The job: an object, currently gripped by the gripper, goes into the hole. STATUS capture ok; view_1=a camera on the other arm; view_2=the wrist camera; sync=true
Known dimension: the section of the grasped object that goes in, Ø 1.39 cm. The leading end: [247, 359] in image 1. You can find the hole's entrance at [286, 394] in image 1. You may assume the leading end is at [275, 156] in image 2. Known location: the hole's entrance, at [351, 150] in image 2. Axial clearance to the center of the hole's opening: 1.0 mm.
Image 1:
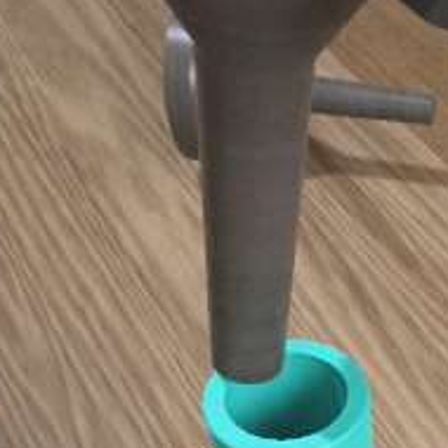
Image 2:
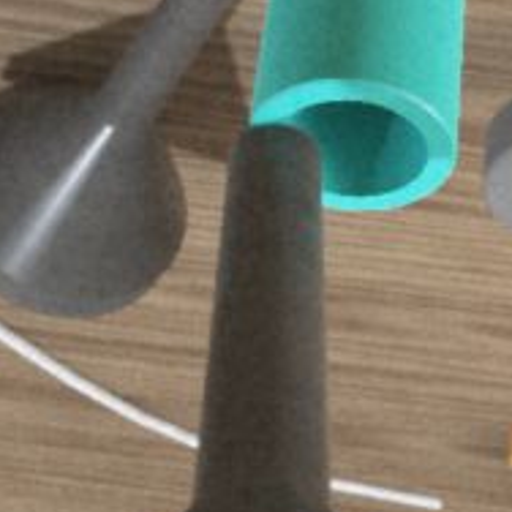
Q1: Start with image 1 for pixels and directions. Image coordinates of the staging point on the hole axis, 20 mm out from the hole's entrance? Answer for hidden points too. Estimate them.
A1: [269, 290]

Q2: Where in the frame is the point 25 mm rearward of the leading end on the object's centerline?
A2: [251, 224]

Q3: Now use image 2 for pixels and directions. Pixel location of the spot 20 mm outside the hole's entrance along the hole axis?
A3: [336, 290]

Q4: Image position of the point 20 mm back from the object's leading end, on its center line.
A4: [270, 283]

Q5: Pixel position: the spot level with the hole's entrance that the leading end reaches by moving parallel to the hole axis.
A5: [276, 150]

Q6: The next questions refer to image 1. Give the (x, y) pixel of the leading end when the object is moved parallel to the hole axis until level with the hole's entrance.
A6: [248, 363]

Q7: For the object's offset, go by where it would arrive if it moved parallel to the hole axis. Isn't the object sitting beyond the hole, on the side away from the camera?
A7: Yes

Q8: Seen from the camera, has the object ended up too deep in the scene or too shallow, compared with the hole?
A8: Too deep

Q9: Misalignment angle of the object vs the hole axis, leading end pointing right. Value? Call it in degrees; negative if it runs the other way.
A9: -9

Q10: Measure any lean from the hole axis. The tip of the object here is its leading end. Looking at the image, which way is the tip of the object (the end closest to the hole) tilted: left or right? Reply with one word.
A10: left
